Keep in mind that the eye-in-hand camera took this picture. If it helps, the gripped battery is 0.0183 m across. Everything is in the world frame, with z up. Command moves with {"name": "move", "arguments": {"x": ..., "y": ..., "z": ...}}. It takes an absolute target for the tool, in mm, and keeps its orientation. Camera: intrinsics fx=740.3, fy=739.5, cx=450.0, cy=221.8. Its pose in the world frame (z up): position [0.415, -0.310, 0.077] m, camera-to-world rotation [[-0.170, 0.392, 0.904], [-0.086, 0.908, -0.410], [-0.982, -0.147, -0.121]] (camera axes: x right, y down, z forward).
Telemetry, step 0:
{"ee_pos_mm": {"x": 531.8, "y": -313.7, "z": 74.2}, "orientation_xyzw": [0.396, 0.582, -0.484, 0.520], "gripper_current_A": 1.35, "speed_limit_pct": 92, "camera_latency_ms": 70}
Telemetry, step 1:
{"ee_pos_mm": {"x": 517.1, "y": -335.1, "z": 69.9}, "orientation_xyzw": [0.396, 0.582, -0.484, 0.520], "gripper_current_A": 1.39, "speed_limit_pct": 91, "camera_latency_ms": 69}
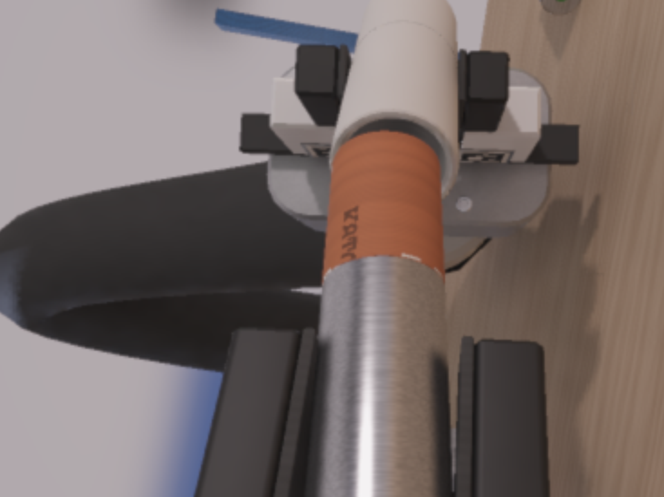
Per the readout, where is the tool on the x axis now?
517.1

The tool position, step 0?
{"x": 531.8, "y": -313.7, "z": 74.2}

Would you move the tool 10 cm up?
{"name": "move", "arguments": {"x": 517.1, "y": -335.1, "z": 169.9}}

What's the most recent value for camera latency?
69 ms

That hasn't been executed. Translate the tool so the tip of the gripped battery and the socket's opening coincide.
{"name": "move", "arguments": {"x": 530.5, "y": -342.7, "z": 68.2}}
